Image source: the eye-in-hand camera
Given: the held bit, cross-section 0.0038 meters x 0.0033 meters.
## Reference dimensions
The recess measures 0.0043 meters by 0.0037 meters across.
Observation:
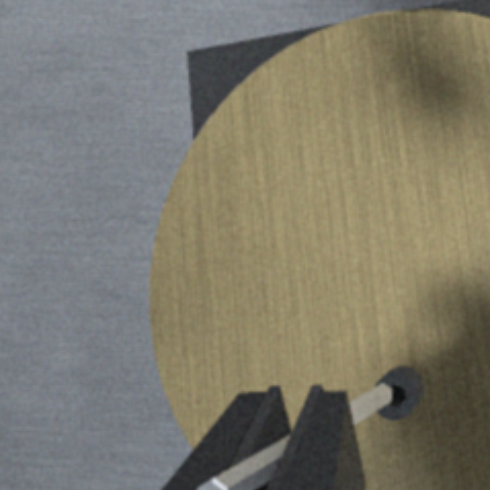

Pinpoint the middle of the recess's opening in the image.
(394,396)
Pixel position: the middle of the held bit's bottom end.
(382,395)
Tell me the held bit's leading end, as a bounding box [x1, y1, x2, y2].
[372, 383, 391, 406]
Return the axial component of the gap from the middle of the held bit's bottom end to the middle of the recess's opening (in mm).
9.8 mm
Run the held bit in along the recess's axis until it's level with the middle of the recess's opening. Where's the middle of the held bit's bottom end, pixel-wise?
(399,378)
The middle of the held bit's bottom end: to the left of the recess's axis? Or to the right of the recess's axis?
Right
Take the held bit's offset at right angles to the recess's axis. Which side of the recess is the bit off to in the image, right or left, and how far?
Right, 0.7 mm
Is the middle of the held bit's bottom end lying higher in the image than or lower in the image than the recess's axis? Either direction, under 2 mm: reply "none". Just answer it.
Higher
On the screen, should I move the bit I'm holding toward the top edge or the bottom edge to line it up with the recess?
bottom
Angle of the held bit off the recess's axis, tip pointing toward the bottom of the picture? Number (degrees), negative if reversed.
+5
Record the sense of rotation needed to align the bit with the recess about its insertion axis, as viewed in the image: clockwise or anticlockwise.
anticlockwise
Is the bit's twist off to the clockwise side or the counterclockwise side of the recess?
clockwise
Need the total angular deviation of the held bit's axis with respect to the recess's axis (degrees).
6°
